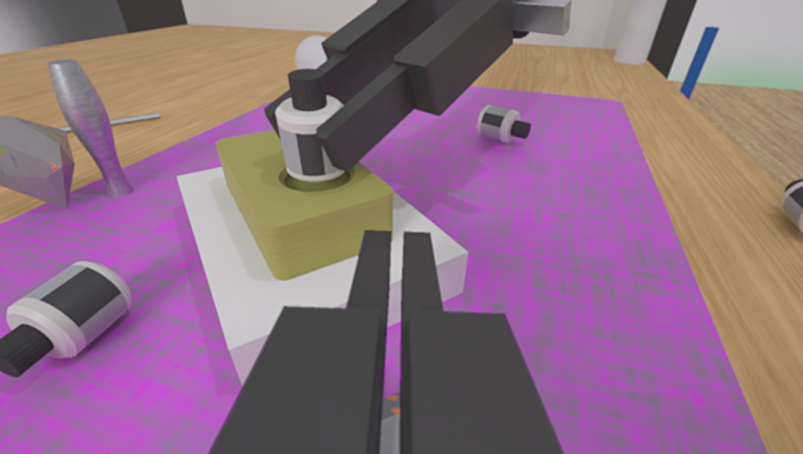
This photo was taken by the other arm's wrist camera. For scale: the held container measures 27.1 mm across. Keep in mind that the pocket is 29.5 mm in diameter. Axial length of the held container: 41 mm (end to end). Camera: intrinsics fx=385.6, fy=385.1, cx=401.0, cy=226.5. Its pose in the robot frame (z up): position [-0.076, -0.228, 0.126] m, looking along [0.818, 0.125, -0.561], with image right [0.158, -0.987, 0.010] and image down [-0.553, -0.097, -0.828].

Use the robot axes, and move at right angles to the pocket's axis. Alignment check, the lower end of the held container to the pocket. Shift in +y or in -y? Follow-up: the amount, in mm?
+y, 0.6 mm
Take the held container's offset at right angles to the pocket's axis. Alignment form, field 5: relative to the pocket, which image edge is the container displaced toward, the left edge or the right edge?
Right edge
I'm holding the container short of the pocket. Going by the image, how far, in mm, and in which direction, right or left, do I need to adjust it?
0.8 mm, left
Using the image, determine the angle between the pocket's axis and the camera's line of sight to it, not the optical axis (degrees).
64.2°
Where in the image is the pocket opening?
(317, 173)
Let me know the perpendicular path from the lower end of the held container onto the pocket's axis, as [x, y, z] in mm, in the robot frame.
[-0.8, 0.6, 0.0]
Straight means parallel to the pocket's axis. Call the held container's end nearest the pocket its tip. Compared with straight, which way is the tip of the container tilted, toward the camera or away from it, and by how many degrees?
Away from the camera, 5.3°
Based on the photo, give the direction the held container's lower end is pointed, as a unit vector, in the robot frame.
[0.09, 0.02, -1.00]
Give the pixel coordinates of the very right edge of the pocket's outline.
(350, 170)
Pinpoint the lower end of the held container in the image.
(318, 168)
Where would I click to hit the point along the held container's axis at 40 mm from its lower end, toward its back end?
(306, 76)
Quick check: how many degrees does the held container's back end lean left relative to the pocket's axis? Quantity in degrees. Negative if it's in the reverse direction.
+0.8
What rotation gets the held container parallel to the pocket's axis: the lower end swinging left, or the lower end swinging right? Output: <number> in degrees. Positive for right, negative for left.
-0.8
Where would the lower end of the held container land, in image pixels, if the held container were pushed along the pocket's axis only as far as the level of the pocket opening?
(319, 172)
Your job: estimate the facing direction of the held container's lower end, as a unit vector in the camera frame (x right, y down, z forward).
[-0.02, 0.77, 0.64]
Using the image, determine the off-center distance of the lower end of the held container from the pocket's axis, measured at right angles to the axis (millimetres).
1.0 mm
